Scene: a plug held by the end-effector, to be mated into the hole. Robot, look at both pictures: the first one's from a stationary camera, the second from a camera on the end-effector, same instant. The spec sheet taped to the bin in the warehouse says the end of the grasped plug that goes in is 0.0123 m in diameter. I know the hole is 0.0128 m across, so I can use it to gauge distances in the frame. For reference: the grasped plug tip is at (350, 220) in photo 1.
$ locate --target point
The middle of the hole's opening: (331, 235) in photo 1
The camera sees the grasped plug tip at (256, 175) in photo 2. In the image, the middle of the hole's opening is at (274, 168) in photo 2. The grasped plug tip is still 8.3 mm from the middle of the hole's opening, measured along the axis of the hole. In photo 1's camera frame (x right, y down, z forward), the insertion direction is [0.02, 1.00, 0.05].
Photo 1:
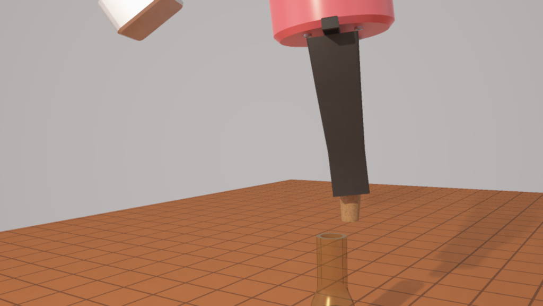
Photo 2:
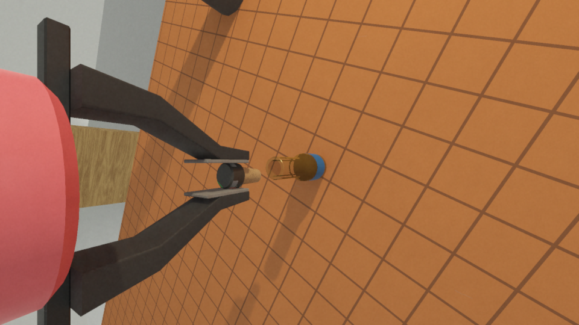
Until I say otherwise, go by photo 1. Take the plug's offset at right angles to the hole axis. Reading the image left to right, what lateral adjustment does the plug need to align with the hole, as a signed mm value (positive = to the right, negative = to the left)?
-10.9 mm
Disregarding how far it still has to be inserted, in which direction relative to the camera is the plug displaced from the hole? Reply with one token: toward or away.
away
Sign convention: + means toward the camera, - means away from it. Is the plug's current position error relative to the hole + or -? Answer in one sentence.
The error is -.
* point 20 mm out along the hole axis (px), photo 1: (331, 201)
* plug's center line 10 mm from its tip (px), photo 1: (350, 203)
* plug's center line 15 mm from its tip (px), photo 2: (241, 175)
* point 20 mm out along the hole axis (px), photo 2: (255, 168)
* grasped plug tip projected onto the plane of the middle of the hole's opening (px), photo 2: (263, 175)
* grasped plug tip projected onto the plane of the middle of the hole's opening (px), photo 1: (350, 234)
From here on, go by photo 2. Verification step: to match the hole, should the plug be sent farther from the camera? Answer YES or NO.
NO
